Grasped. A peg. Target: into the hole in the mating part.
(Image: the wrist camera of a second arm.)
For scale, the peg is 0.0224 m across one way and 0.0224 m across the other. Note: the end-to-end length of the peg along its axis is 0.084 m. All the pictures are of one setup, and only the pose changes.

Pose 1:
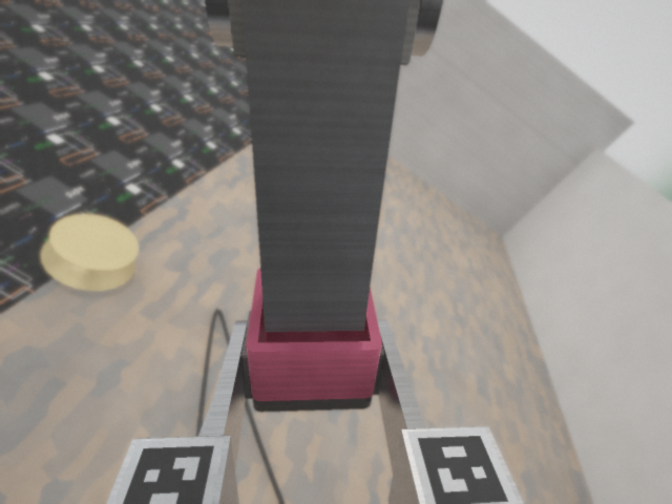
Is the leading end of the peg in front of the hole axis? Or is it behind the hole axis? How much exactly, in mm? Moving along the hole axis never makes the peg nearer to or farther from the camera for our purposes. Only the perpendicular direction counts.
0.0 mm

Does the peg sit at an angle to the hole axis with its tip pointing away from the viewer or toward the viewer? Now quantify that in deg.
0°

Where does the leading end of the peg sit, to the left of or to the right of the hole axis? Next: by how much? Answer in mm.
0.0 mm

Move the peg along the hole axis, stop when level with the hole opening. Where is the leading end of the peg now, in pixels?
x=313, y=303

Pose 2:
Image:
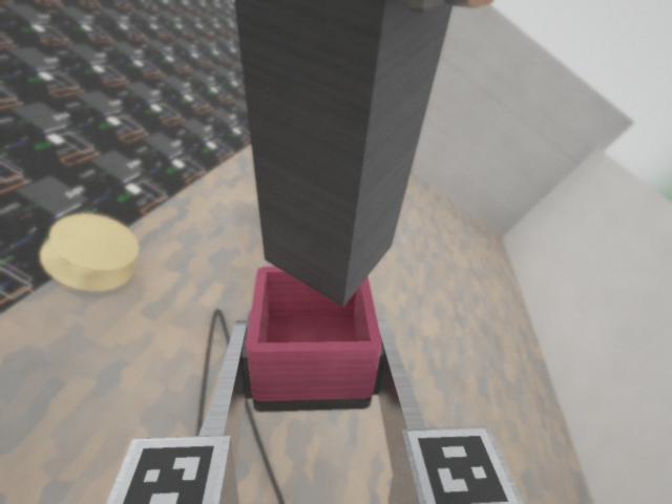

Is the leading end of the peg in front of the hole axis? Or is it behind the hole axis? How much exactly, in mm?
behind, 5.2 mm

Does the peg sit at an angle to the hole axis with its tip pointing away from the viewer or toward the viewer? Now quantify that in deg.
away, 14°

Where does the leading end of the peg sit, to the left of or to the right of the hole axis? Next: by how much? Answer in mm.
right, 3.5 mm

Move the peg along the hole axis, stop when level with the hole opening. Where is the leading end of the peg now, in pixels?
x=327, y=290

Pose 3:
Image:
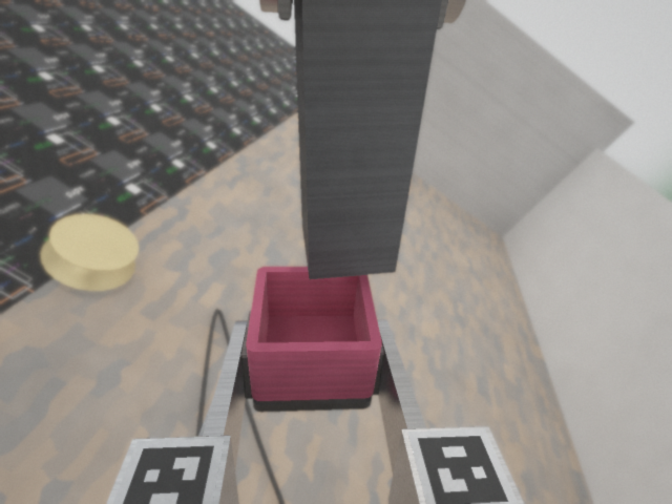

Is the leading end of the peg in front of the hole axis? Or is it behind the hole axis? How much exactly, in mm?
behind, 16.4 mm

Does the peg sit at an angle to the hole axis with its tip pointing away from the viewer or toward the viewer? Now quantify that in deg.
away, 5°

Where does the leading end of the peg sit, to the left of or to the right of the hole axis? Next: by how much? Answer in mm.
right, 7.6 mm

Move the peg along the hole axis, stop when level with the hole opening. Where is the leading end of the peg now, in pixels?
x=344, y=265

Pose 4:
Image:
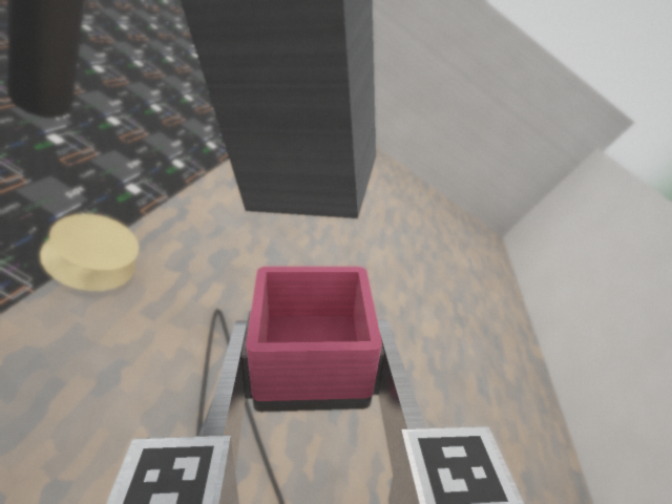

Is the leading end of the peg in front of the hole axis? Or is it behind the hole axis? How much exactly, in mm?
behind, 2.2 mm

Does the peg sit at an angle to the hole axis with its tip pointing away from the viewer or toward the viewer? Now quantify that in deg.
away, 7°

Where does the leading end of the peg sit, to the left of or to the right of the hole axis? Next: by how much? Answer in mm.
left, 0.5 mm

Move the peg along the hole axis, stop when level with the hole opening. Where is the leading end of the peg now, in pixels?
x=311, y=297

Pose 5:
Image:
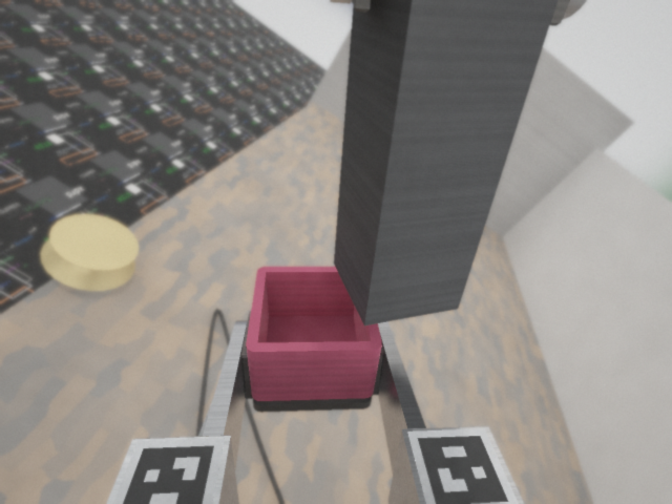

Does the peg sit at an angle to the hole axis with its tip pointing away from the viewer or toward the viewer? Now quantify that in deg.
toward, 1°

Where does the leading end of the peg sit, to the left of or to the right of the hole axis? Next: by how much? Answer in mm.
right, 18.6 mm

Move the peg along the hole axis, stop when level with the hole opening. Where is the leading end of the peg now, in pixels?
x=387, y=311

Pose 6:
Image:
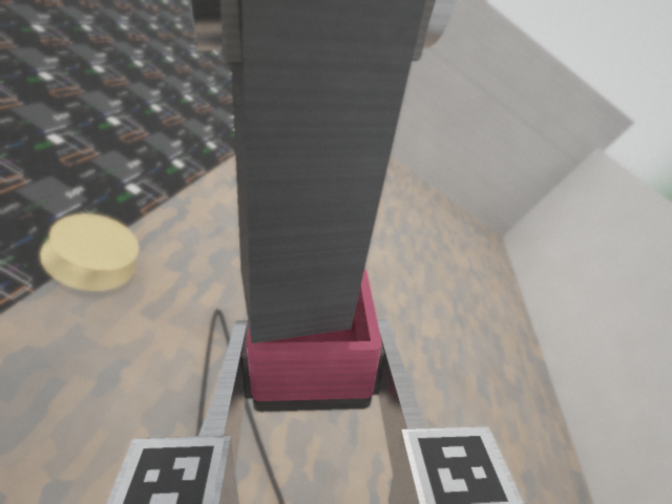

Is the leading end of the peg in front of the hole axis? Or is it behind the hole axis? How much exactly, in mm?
in front, 2.4 mm

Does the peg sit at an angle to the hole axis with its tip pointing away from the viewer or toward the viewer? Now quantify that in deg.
away, 5°

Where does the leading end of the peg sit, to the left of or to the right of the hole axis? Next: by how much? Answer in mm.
left, 5.0 mm

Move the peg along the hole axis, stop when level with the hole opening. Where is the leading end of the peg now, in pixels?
x=293, y=310

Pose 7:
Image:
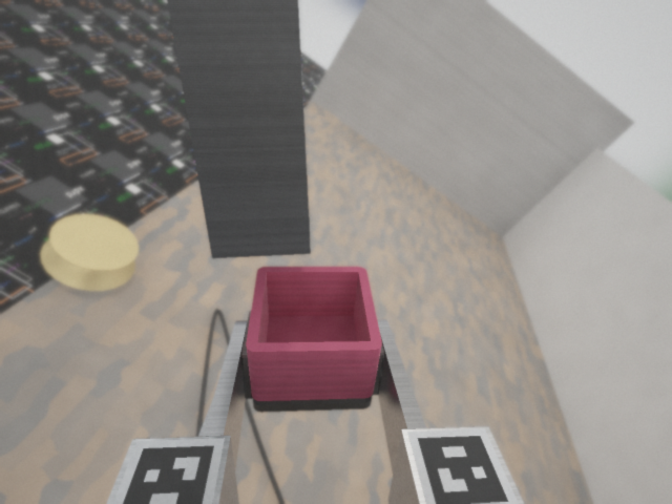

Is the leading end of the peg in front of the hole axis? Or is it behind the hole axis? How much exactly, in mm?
behind, 12.0 mm

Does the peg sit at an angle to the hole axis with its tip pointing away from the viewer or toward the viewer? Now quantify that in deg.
toward, 10°

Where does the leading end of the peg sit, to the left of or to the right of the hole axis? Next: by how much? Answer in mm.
left, 11.7 mm

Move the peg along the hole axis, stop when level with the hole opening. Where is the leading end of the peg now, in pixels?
x=268, y=274

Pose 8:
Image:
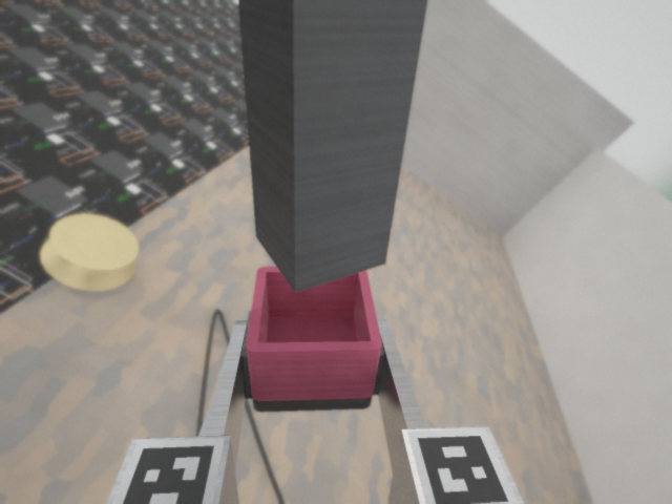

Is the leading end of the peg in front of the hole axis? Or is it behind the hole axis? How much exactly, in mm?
behind, 1.9 mm

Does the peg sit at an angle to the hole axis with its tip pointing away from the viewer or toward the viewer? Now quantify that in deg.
0°

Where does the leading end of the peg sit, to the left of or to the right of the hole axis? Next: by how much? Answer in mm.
right, 0.8 mm

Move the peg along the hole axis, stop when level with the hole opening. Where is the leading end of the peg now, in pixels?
x=317, y=298
